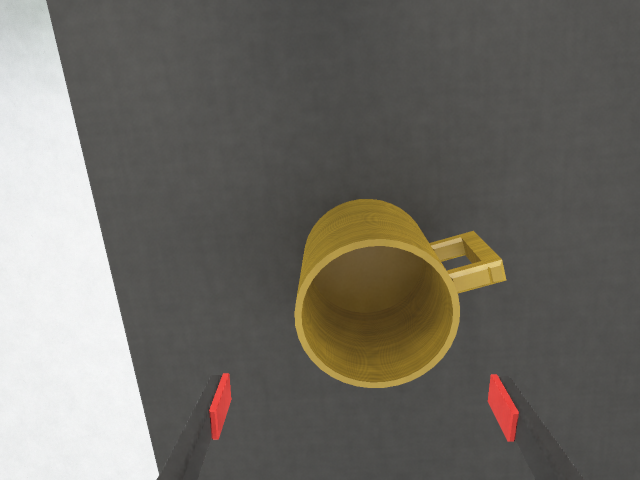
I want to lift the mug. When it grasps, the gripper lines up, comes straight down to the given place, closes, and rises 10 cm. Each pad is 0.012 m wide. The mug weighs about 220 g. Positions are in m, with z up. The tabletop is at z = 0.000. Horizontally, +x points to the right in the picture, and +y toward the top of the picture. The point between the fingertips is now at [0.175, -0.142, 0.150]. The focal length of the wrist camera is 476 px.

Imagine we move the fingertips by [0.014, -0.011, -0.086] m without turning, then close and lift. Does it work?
Yes

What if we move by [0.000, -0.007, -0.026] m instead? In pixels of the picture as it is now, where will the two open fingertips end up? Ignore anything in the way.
[243, 363] and [467, 363]
